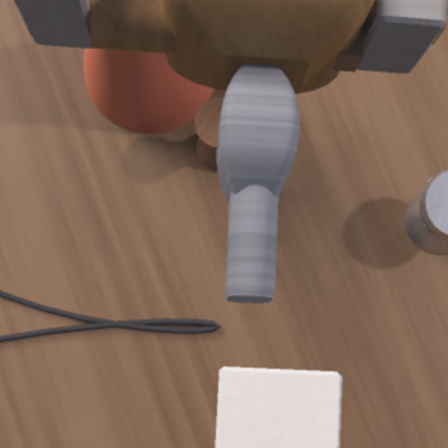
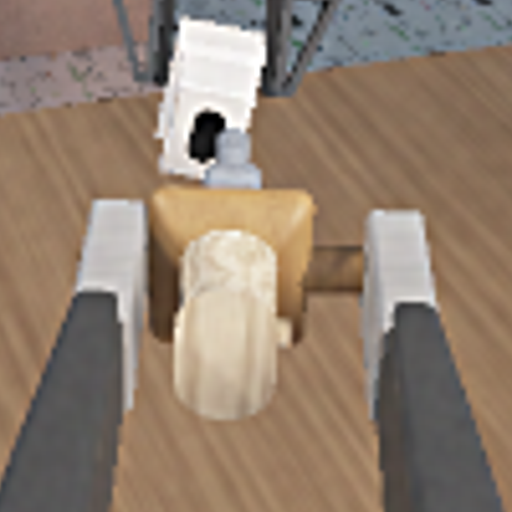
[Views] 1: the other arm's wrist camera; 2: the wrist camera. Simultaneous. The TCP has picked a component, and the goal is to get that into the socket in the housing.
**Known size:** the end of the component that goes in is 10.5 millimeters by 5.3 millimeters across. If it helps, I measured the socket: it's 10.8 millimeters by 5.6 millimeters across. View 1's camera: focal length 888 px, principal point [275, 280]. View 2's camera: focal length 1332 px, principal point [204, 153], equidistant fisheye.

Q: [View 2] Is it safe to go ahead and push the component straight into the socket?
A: Not yet. Roll the component 10° clockwise, as seen from its rear end. Move the component 4.7 mm to the left and 1.5 mm further from the camera. Then push it straight in.
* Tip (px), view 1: [249, 299]
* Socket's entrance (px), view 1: [285, 370]
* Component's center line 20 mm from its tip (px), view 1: [256, 127]
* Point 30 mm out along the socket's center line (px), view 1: [297, 115]
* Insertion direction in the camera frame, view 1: [-0.05, 0.99, -0.11]
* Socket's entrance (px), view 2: [206, 136]
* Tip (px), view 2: [233, 153]
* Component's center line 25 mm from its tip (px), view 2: [230, 239]
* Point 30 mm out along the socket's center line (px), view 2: [198, 235]
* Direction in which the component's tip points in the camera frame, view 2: [0.04, -0.51, 0.86]
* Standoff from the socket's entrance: 7.8 mm
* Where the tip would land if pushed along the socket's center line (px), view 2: [234, 130]
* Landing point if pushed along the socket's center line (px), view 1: [245, 368]
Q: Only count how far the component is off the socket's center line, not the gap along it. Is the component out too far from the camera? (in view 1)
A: No
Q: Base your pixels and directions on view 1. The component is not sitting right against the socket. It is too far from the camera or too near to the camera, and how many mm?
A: Too near to the camera, by 1.8 mm.
